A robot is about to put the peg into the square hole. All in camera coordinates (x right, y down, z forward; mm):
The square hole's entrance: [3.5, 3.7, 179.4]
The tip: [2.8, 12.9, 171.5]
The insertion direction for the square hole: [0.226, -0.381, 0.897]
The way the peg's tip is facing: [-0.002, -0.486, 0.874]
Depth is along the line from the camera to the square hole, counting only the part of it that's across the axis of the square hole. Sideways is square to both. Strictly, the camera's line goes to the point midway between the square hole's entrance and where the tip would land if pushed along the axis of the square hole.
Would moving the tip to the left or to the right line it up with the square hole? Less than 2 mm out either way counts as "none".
Left
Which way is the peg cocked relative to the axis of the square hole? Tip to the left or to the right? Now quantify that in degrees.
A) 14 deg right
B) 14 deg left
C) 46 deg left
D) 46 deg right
B
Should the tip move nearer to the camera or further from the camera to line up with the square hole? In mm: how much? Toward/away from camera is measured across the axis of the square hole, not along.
Nearer, 4.2 mm
